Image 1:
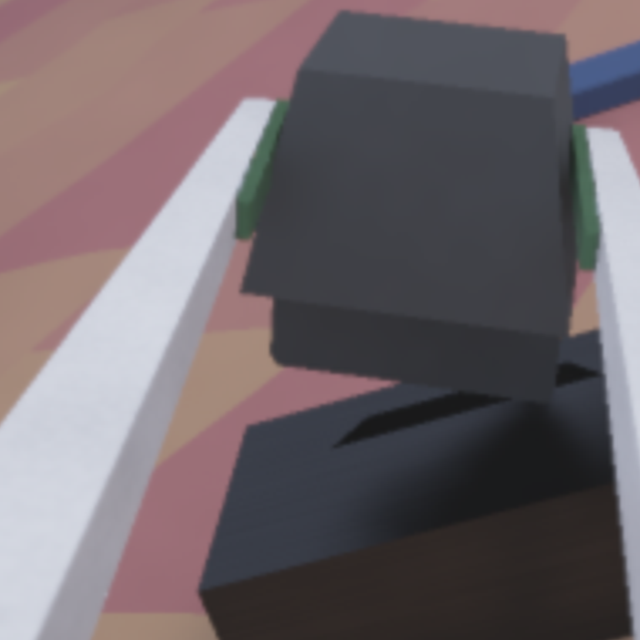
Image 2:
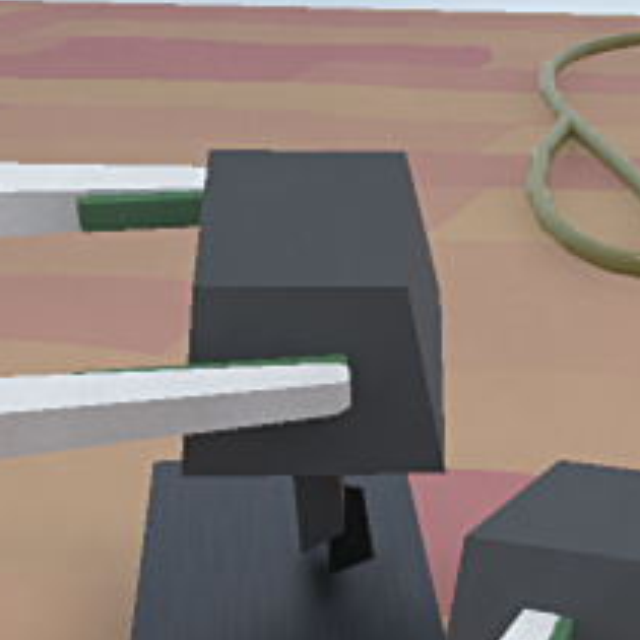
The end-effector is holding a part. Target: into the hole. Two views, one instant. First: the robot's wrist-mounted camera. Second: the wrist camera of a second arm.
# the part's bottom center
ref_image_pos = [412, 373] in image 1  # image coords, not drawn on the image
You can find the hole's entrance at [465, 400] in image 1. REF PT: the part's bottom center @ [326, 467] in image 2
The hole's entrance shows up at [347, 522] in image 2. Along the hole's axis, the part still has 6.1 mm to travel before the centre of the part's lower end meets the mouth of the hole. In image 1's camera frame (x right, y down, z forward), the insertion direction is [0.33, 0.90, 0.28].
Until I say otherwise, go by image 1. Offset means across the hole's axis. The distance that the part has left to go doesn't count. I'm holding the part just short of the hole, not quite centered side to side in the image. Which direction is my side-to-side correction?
Rightward.

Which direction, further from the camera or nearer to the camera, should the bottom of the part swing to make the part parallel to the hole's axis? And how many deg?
nearer, 5.3 degrees

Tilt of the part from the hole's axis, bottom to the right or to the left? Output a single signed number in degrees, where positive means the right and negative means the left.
-22.5

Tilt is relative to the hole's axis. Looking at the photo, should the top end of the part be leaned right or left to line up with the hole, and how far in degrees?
Left, 22.5°

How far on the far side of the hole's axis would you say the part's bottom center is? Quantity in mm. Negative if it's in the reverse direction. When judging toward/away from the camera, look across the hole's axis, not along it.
-1

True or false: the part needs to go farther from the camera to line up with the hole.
True

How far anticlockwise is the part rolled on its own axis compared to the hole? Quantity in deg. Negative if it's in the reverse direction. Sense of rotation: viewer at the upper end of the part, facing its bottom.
-5.2
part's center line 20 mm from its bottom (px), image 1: [425, 211]
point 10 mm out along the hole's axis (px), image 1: [437, 325]
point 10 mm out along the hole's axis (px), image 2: [341, 448]
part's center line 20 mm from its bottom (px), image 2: [315, 345]
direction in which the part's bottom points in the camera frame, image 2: [-0.09, 0.68, 0.73]
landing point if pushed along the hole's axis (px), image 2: [329, 512]
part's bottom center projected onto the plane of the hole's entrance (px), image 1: [429, 419]
